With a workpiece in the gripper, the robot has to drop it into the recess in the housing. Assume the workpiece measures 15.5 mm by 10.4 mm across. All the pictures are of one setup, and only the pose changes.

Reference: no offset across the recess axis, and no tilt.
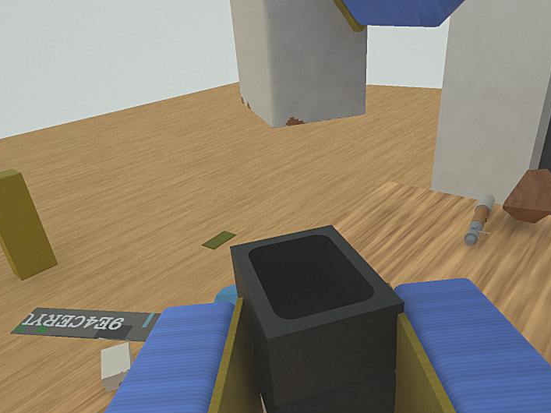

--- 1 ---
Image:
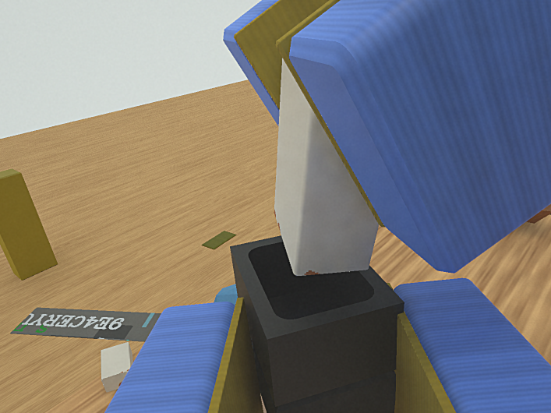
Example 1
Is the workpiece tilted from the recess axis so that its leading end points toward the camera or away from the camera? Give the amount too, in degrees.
away, 7 degrees

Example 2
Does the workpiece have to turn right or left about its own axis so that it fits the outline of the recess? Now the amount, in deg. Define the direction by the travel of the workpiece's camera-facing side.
right, 6 degrees

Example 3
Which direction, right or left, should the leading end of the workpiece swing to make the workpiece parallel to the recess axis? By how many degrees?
right, 8 degrees
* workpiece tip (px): (317, 237)
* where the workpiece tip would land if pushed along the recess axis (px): (318, 261)

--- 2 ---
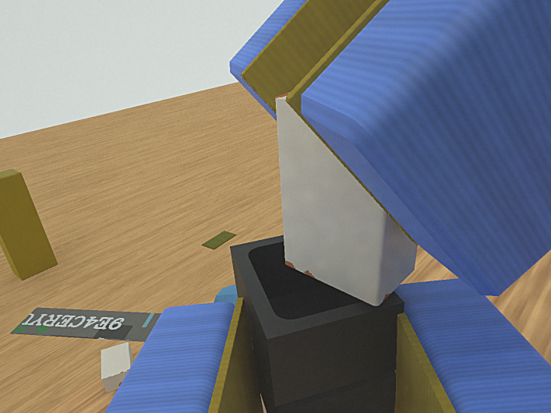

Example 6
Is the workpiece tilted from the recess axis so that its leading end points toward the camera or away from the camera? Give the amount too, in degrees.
away, 2 degrees

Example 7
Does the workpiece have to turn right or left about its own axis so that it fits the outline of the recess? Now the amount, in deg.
left, 31 degrees

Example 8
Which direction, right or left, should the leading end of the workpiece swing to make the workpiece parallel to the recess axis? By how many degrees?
right, 1 degree
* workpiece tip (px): (348, 266)
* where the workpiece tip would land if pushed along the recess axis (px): (348, 271)

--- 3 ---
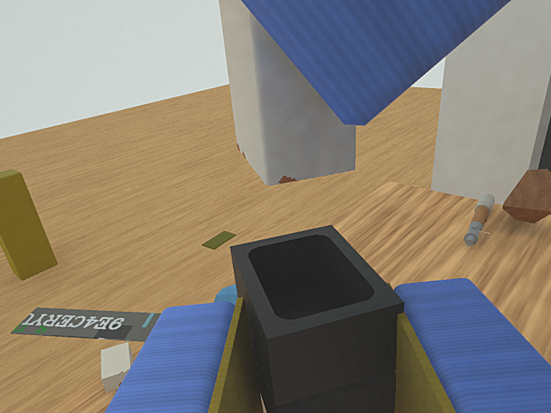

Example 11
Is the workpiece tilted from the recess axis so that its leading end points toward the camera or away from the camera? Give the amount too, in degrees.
0 degrees

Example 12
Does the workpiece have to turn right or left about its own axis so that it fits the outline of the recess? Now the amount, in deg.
0 degrees

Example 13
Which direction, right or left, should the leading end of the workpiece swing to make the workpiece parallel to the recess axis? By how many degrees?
0 degrees
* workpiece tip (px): (290, 157)
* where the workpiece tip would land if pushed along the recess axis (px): (298, 275)

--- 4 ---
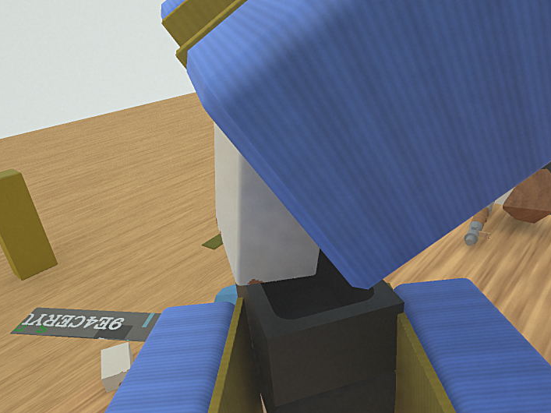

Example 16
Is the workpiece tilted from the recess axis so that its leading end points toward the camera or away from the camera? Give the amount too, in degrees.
away, 6 degrees

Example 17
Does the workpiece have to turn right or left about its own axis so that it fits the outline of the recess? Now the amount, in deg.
0 degrees

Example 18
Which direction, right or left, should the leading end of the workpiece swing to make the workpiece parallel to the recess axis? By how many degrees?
right, 8 degrees
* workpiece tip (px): (262, 244)
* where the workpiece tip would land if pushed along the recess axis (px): (265, 277)

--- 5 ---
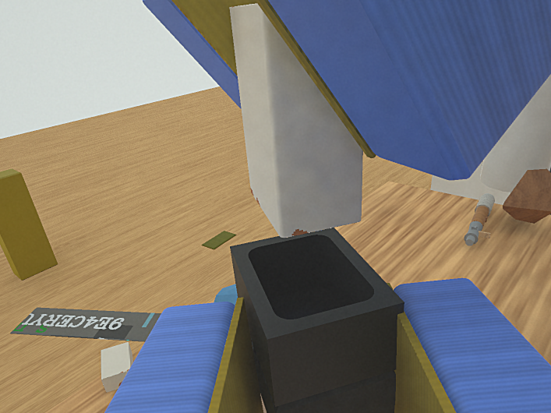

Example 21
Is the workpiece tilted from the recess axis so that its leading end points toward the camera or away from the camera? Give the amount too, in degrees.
0 degrees

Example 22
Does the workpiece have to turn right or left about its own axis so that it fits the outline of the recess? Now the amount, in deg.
0 degrees

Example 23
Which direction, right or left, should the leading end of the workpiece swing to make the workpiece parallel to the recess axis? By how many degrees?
0 degrees
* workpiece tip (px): (301, 204)
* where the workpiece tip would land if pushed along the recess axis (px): (304, 270)

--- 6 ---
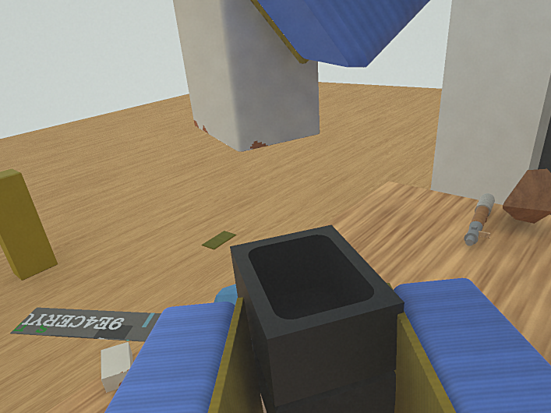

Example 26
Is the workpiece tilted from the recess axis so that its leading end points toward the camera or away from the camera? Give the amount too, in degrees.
0 degrees

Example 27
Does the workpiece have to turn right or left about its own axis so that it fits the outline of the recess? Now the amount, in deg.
left, 11 degrees

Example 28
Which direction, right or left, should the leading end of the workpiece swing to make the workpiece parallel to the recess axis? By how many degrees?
0 degrees
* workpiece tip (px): (252, 129)
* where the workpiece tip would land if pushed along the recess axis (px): (267, 268)
